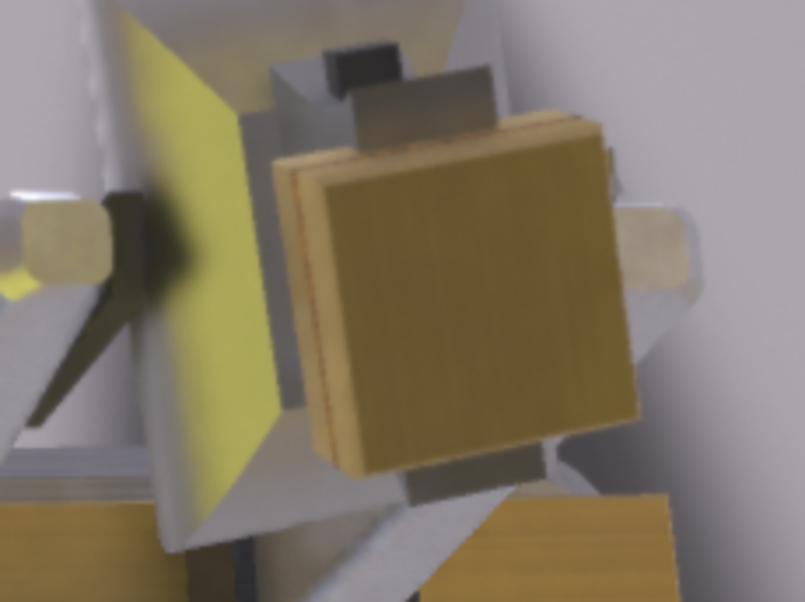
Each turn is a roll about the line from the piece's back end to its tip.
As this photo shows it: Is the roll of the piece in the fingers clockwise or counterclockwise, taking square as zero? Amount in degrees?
counterclockwise, 11 deg
